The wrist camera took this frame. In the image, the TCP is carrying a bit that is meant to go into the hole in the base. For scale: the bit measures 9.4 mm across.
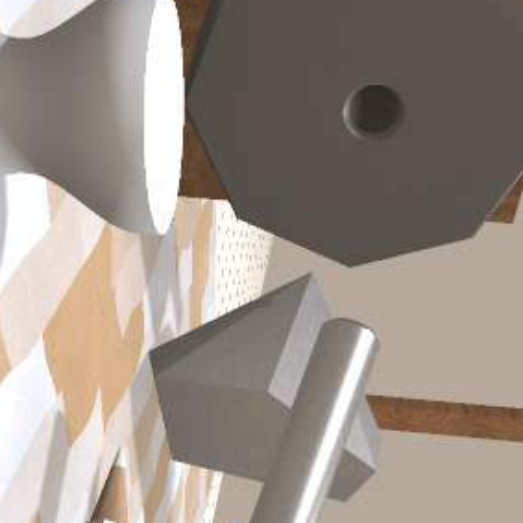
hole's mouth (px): x=373, y=112
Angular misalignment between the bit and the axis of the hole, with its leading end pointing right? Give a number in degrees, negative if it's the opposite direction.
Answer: 14
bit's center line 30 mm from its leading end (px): x=286, y=514
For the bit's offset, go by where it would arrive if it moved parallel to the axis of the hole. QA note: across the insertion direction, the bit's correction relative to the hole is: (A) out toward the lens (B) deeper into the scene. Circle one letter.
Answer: B
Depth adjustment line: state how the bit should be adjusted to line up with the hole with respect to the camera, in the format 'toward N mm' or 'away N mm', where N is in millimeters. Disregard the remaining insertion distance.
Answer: away 5.1 mm
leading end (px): x=352, y=331
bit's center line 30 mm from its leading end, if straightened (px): x=338, y=491
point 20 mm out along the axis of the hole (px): x=367, y=180
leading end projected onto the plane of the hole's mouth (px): x=374, y=85
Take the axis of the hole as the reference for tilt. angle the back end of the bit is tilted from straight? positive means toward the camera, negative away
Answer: -20°
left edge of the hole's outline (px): x=348, y=111
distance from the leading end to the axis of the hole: 5.2 mm
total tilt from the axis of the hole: 24°
